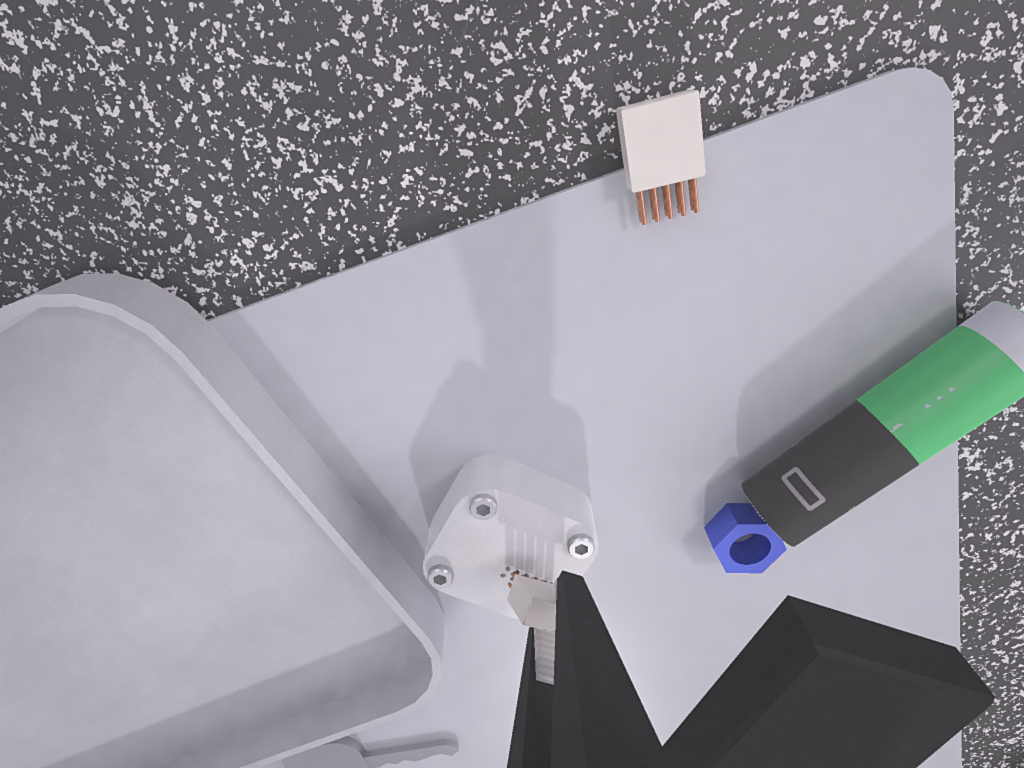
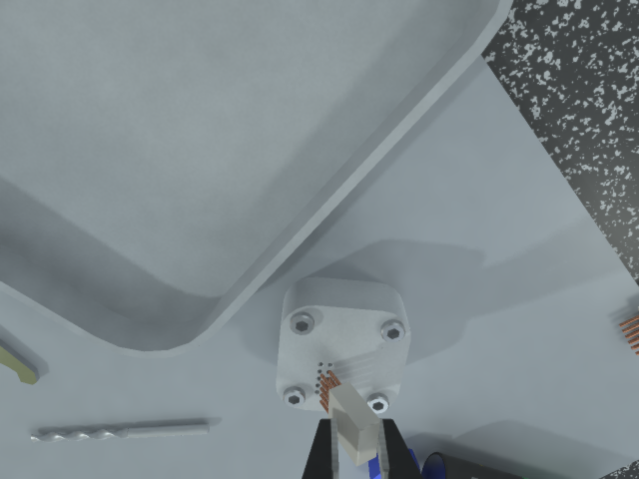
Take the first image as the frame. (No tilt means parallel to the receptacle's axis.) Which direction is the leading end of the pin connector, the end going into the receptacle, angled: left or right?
left

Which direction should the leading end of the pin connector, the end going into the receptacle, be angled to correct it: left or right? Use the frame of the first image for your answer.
right

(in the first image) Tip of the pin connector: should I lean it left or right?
Right.

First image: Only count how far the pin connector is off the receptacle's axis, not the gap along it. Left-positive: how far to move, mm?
2 mm

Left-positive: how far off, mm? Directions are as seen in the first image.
-2 mm

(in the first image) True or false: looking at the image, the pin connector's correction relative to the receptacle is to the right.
False

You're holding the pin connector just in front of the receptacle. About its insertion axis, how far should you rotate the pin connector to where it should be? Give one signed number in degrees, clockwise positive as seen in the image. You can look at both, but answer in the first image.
+6°

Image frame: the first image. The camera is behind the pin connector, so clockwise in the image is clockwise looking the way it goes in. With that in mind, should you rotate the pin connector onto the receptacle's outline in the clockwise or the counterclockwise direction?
Rotate it in the clockwise direction.

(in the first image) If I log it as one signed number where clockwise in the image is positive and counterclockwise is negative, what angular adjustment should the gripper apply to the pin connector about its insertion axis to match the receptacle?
6°

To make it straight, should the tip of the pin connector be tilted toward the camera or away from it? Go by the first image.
The tip should be tilted 26° toward the camera.

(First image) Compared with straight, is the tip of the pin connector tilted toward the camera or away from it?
The tip is tilted 26° away from the camera.

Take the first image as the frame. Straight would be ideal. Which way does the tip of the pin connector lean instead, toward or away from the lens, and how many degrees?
Away from the lens, 26°
